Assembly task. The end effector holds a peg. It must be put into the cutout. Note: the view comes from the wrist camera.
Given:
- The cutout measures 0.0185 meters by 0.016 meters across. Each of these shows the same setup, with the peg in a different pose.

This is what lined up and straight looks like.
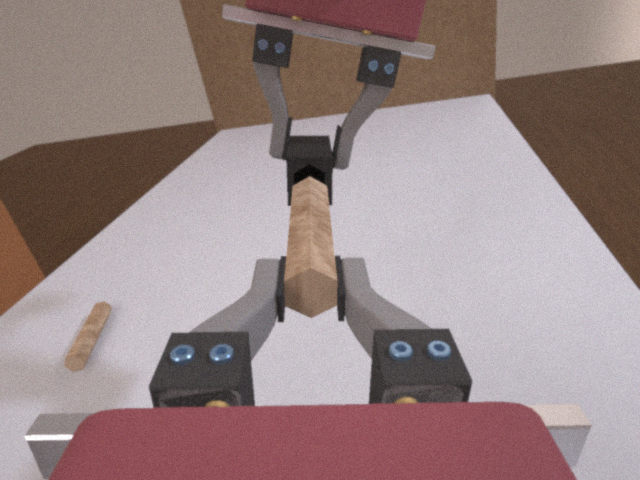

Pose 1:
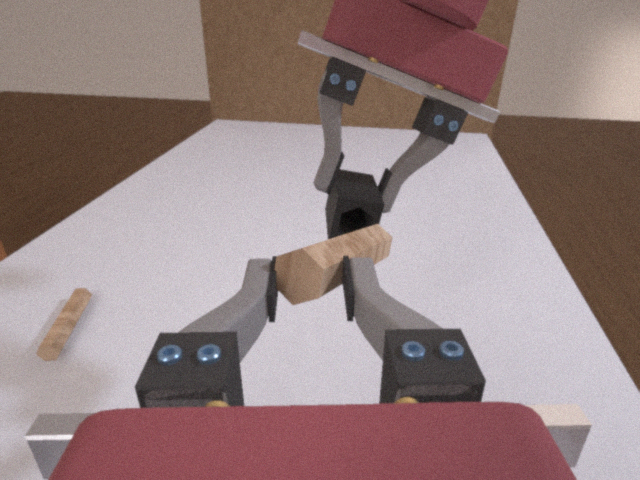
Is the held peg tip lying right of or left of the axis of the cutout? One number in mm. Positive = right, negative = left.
6.4

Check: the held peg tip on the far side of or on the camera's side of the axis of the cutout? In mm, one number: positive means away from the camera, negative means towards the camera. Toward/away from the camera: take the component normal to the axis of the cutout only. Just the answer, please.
5.0

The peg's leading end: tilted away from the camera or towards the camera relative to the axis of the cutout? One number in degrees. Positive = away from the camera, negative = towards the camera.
25
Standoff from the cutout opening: 13.7 mm

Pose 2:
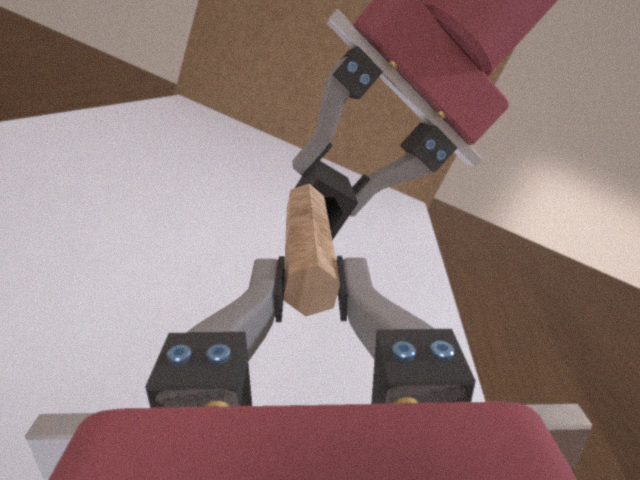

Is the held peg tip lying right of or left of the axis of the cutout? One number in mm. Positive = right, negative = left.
-8.2

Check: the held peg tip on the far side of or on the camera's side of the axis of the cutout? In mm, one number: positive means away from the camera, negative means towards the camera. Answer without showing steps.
-7.3

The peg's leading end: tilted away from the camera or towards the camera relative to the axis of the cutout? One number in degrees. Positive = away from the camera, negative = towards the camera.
0
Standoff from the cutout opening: 2.2 mm

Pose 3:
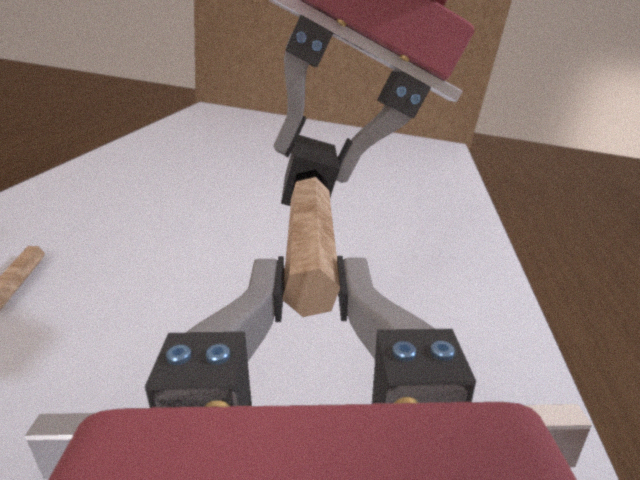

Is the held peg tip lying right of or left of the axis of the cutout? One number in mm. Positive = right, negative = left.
0.0

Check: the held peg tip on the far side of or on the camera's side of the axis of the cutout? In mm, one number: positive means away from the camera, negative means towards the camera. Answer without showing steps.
-0.2

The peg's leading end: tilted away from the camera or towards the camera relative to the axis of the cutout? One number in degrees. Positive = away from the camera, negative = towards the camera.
0
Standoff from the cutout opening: 11.9 mm

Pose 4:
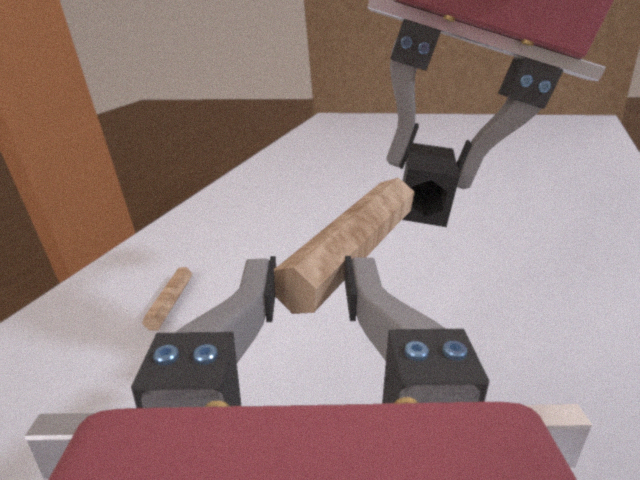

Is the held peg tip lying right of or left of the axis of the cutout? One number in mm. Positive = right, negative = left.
-14.1

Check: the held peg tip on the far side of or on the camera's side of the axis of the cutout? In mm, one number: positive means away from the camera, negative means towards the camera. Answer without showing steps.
-4.3

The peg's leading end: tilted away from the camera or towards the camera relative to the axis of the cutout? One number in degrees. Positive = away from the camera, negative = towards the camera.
-1
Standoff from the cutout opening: 8.5 mm
